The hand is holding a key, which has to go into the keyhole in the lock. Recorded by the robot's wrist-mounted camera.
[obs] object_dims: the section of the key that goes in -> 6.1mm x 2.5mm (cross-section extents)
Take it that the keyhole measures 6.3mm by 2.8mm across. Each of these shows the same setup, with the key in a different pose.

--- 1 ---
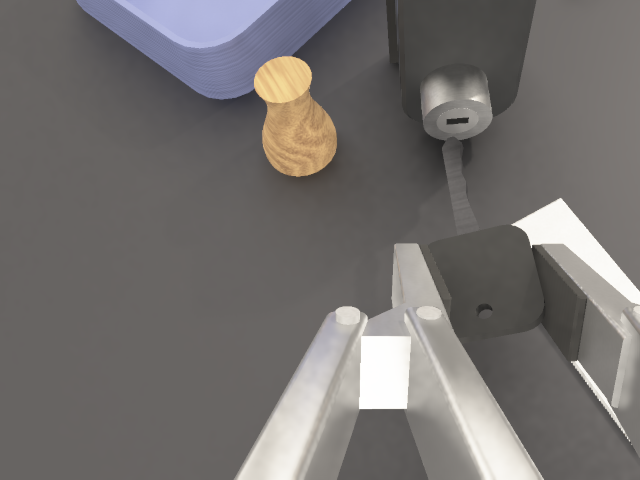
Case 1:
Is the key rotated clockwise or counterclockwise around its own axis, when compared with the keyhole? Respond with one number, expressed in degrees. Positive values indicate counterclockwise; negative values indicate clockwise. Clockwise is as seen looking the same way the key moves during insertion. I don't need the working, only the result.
14.1

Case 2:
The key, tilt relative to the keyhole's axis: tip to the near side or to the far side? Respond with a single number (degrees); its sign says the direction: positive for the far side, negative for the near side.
5.3

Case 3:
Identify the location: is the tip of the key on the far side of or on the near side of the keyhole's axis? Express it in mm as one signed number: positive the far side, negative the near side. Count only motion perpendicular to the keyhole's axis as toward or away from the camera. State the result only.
-0.6

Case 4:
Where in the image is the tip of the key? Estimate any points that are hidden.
(451, 139)

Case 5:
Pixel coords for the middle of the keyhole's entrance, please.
(457, 120)

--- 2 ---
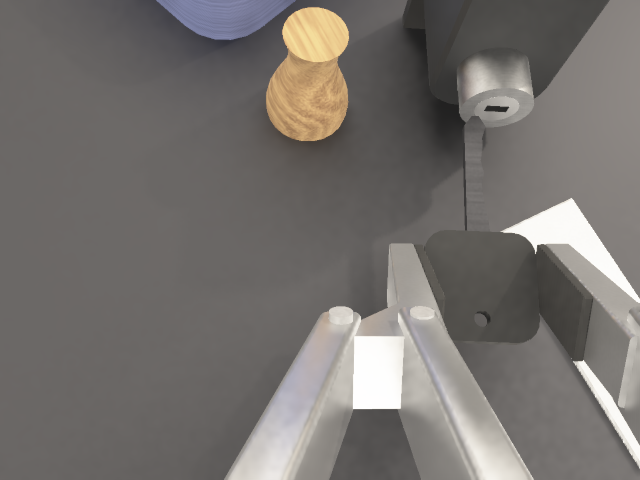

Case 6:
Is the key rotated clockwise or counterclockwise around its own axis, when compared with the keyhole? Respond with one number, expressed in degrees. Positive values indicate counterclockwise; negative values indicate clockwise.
4.6

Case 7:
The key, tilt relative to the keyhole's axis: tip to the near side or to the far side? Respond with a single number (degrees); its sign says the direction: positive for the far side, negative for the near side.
-2.8

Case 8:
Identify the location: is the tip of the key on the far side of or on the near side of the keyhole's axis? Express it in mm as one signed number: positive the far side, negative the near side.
-2.9

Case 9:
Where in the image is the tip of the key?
(474, 118)

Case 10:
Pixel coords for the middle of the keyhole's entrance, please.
(496, 108)

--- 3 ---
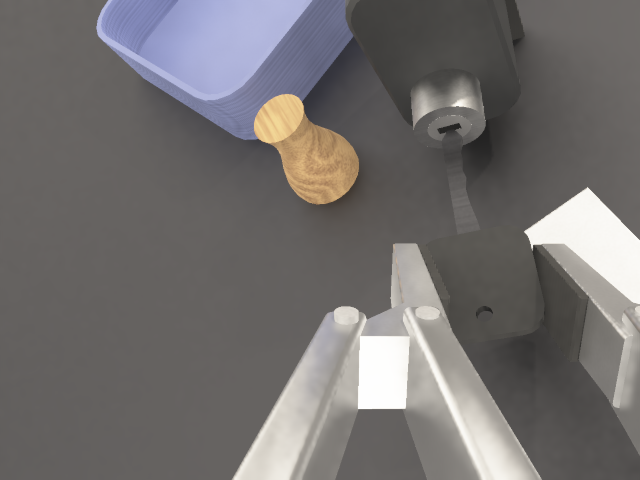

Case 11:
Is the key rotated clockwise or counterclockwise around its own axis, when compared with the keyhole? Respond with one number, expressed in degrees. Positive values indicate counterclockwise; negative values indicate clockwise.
-6.5

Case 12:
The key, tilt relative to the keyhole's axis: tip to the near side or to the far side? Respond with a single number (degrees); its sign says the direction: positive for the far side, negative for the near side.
0.6

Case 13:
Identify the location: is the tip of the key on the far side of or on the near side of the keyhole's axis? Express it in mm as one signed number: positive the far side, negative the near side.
1.8

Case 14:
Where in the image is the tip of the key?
(451, 132)

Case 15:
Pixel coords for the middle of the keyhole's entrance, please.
(449, 128)

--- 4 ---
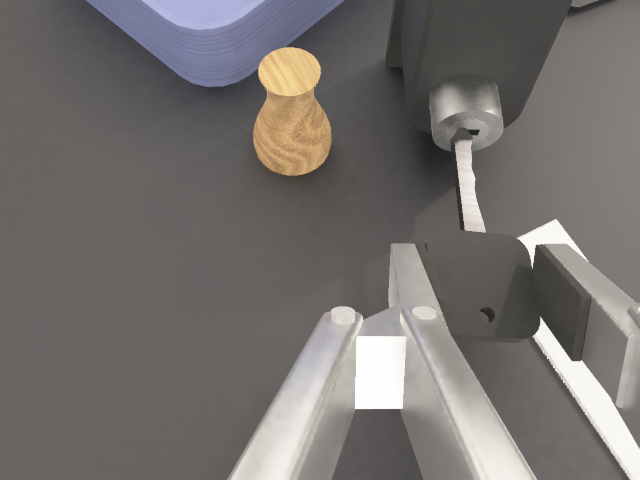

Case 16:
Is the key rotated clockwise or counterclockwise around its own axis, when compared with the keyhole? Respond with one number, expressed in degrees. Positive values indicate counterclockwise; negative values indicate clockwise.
-11.5

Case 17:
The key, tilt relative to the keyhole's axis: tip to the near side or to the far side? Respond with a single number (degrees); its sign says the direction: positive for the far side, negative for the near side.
-0.4

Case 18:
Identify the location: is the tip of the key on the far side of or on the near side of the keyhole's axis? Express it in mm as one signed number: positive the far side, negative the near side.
-2.3

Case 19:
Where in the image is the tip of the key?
(461, 130)

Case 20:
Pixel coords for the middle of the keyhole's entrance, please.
(467, 132)

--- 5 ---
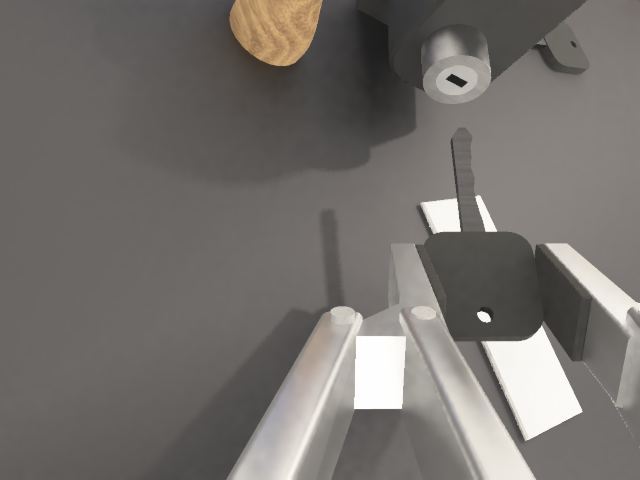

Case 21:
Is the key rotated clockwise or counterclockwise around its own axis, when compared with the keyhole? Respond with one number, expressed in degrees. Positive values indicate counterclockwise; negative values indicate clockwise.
30.5

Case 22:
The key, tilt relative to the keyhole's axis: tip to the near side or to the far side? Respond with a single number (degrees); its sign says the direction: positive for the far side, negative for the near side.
-5.5

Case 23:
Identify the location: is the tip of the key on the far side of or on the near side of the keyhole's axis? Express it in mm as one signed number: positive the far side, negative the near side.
0.1

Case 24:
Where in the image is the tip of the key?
(461, 130)

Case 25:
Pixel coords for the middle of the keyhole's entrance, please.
(456, 80)

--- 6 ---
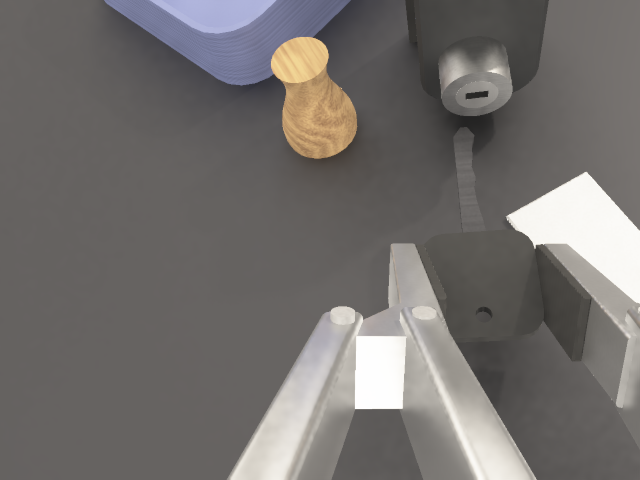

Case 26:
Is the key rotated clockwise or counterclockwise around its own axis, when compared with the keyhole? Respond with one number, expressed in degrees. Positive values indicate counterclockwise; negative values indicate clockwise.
-1.1

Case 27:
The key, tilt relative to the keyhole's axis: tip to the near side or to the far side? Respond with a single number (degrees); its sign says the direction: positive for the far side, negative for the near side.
0.0

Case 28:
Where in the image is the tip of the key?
(463, 129)

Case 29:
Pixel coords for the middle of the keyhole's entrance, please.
(476, 94)

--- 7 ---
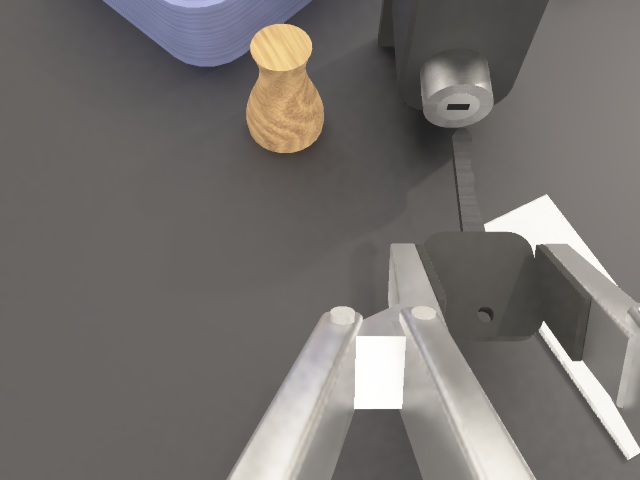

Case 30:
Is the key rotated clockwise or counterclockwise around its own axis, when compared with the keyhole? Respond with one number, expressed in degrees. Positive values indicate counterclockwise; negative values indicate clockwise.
0.0

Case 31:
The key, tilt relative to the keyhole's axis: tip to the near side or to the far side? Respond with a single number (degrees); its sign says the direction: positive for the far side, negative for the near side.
0.0

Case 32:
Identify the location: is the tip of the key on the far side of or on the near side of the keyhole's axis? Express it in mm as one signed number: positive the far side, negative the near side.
0.0

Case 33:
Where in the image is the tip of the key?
(461, 130)

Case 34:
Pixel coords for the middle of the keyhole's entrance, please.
(458, 107)

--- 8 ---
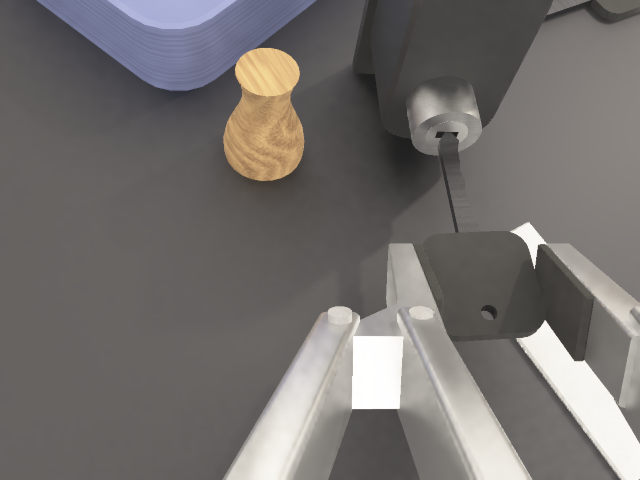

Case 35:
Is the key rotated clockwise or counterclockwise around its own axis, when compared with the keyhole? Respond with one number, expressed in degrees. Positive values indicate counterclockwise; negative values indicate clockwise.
2.9

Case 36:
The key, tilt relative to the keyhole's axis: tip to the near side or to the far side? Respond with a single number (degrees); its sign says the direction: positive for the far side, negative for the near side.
0.7

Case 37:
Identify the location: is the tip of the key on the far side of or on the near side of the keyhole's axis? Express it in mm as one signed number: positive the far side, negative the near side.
0.0

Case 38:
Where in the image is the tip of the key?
(446, 135)

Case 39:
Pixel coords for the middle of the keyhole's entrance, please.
(446, 134)
